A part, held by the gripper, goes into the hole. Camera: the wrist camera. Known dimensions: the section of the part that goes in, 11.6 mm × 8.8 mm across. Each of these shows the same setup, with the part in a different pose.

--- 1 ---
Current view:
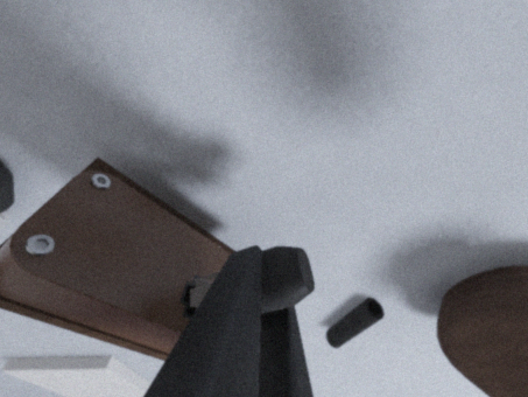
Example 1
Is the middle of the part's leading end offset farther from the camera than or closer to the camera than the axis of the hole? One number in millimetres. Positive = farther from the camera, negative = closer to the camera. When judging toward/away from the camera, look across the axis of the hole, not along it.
0

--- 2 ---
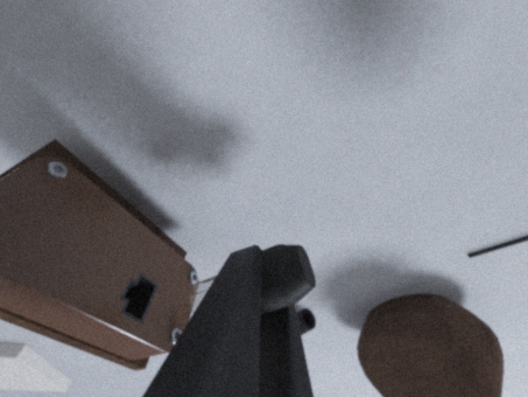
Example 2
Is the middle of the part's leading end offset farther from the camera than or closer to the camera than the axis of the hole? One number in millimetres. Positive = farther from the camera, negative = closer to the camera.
4

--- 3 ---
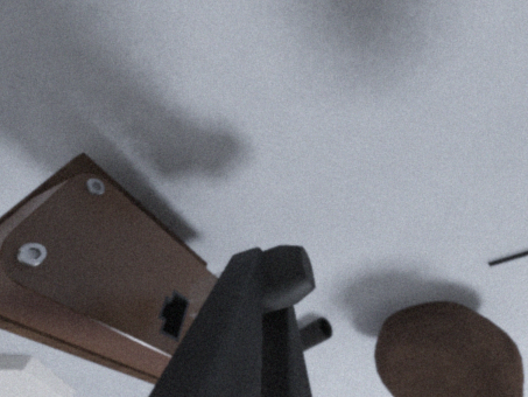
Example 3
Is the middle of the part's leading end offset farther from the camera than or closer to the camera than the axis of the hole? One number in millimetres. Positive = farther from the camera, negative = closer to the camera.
-1

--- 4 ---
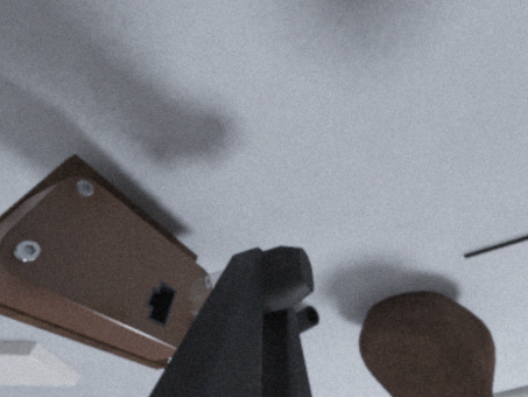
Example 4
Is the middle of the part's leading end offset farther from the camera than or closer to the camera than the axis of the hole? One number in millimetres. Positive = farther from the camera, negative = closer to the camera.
-4

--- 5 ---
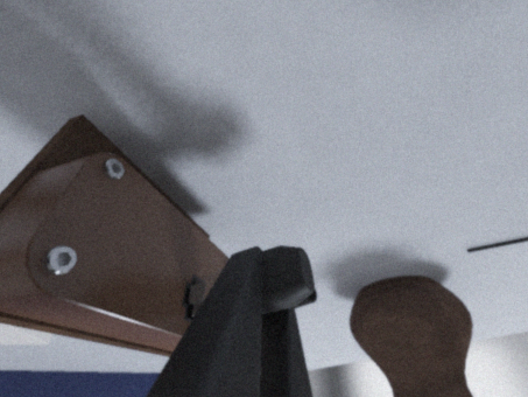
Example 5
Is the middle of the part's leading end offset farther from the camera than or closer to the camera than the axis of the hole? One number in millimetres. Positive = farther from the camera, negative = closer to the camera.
0

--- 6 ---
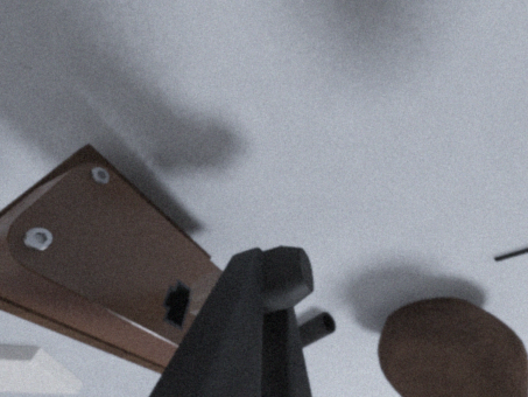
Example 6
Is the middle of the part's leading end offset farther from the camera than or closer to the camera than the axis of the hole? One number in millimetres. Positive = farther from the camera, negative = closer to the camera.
0

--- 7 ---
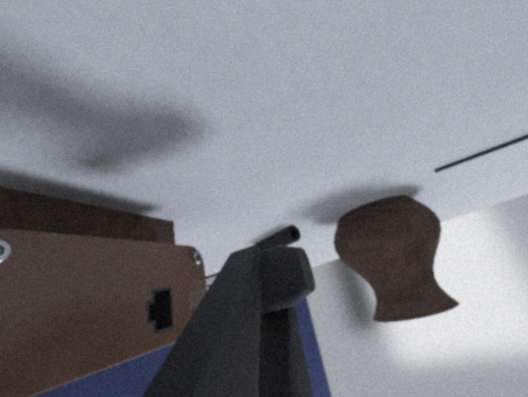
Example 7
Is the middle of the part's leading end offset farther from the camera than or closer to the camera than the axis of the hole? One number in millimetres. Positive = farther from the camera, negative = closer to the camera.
0

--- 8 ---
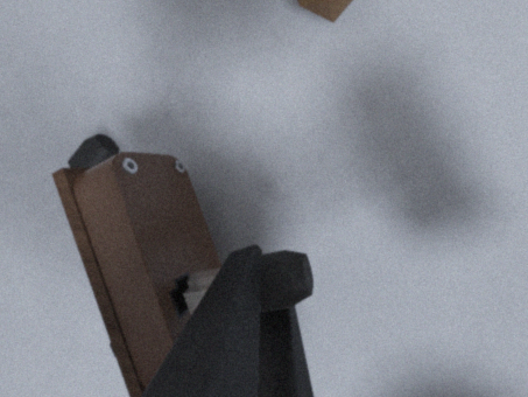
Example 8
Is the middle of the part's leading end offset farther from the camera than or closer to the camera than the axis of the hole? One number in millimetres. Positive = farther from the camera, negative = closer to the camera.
0
